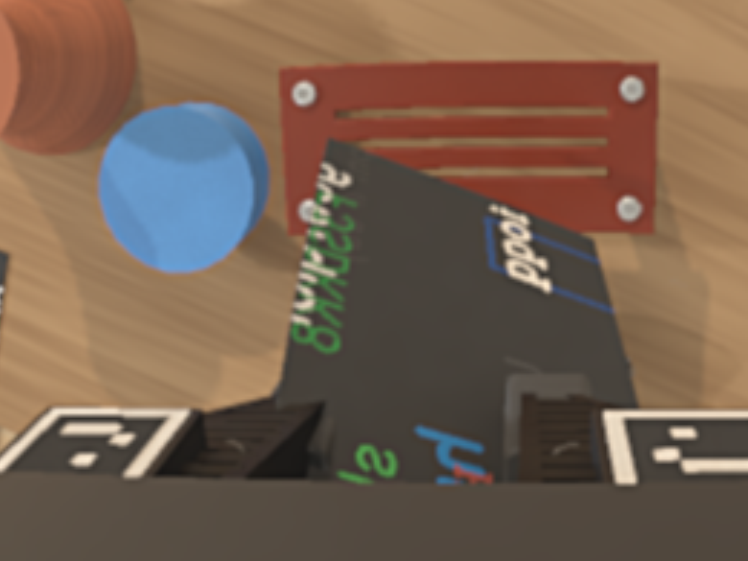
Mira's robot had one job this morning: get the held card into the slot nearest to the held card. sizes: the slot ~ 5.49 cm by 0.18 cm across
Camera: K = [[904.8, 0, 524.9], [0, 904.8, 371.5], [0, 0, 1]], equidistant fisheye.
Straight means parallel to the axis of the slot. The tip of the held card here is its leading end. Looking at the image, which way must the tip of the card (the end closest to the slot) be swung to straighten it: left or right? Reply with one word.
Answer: right
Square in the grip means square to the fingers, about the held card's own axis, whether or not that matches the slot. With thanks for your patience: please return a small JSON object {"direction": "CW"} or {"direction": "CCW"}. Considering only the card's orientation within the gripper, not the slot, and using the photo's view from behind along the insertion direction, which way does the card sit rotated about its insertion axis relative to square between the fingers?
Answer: {"direction": "CW"}
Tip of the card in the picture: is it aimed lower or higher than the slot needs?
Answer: higher
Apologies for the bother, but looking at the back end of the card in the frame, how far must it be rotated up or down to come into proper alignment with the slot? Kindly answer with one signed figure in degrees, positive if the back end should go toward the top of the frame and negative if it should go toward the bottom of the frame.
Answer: +19°
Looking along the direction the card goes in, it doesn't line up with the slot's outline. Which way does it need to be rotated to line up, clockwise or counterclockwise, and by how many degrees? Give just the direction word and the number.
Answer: counterclockwise 26
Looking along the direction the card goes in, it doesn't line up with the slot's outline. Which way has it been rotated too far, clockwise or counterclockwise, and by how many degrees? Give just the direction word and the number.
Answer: clockwise 26
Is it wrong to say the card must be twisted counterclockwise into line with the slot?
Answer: No
